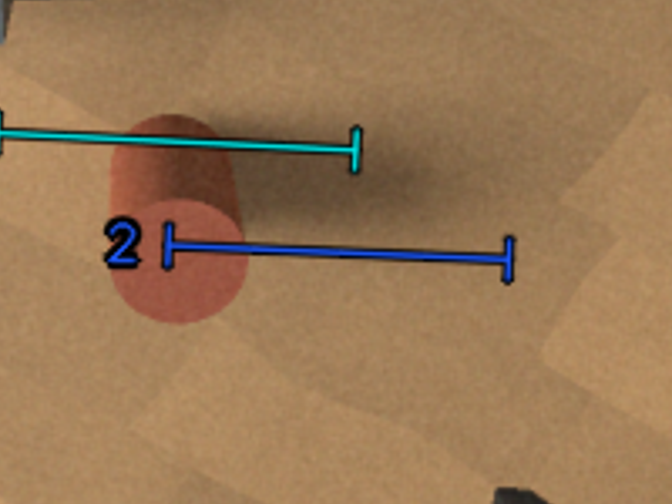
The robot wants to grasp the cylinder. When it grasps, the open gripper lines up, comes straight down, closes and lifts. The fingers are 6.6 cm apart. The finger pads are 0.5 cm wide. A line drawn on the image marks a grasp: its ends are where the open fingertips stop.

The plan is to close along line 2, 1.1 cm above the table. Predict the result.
A finger hits the cylinder on the way in.
